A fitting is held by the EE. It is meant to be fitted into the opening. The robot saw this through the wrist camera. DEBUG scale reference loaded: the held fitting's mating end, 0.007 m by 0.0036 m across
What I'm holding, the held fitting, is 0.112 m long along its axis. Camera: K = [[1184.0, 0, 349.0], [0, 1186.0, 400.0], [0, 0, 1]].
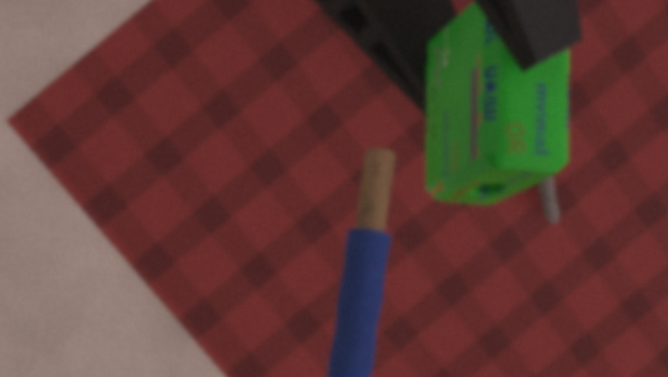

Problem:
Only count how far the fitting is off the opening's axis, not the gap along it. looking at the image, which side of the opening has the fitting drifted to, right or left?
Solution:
left

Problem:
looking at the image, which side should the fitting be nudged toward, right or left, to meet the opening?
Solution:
right

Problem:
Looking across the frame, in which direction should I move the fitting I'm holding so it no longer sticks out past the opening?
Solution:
To the right.

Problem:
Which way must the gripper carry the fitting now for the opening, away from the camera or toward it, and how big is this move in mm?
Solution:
Away from the camera, 21 mm.

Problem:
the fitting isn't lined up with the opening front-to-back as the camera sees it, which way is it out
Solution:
forward, toward the camera

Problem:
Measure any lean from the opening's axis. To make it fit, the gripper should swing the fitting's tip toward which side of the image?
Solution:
Left

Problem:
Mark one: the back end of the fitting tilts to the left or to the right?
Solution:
left
